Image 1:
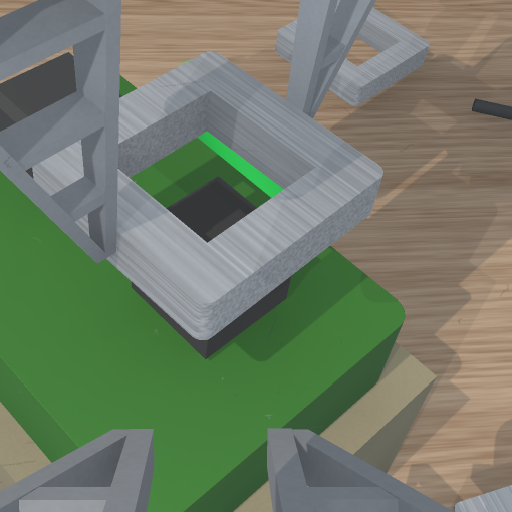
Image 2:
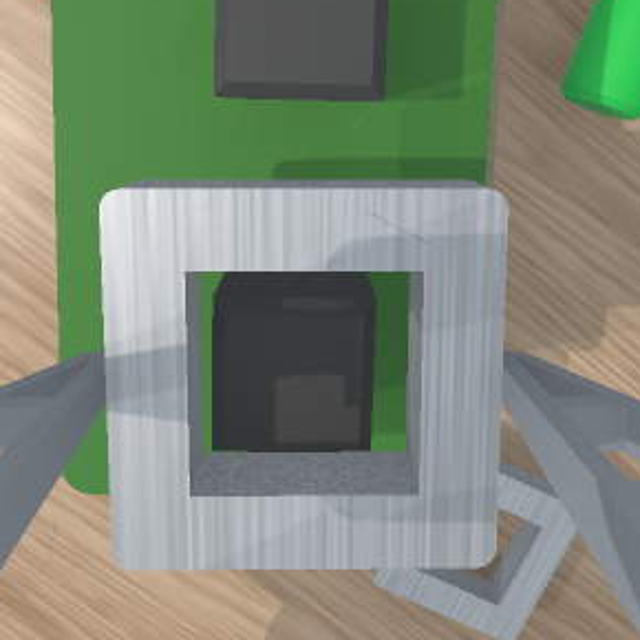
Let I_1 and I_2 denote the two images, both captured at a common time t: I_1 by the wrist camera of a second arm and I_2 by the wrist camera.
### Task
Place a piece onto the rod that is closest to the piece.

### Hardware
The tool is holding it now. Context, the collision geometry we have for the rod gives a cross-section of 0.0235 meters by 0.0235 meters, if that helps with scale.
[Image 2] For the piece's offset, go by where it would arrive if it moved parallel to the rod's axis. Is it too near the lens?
Yes
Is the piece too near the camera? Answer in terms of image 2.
Yes
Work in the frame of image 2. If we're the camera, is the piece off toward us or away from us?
toward us
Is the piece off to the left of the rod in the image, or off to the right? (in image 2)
It's off to the right.
